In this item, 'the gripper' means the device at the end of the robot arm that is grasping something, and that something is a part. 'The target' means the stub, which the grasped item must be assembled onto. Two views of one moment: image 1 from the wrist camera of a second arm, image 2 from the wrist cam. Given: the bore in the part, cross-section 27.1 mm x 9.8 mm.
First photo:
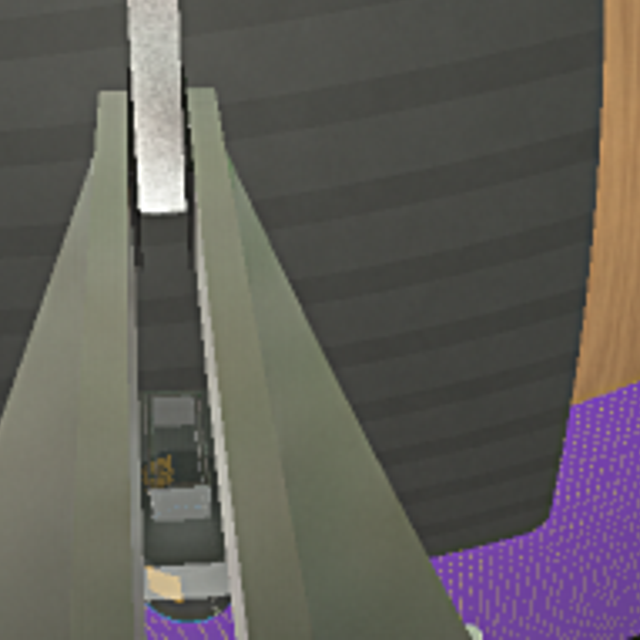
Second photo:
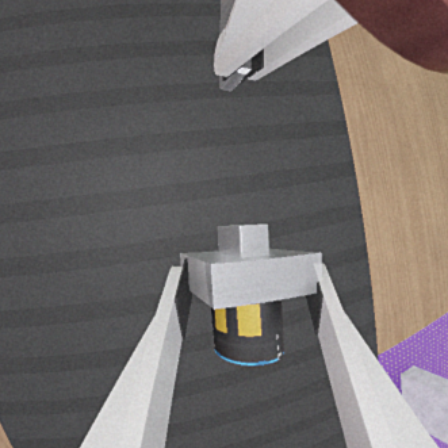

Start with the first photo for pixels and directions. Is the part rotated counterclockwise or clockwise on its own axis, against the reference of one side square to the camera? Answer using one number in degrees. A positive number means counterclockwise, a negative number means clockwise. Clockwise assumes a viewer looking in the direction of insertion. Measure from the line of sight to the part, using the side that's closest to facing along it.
0
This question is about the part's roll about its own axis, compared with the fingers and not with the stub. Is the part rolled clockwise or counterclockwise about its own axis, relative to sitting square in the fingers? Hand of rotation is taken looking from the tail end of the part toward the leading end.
Clockwise
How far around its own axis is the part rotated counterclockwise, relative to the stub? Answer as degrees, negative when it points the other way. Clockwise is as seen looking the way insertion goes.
-1
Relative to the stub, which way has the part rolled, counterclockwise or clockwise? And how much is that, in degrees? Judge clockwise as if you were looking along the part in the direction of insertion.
Clockwise, 1°
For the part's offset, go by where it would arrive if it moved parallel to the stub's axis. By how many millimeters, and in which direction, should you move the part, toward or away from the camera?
3.2 mm away from the camera
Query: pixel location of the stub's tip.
(161, 183)
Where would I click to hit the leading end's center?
(175, 438)
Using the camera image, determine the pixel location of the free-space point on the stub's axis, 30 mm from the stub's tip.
(168, 304)
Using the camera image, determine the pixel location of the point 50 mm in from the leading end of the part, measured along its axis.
(186, 549)
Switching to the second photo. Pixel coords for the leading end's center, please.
(240, 225)
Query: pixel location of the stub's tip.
(234, 82)
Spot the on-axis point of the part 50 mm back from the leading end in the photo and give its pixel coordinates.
(247, 333)
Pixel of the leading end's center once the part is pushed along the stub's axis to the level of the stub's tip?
(236, 79)
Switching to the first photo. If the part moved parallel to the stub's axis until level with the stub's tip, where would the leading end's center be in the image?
(160, 192)
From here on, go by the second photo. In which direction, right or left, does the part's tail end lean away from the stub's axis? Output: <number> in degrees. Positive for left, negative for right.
-1
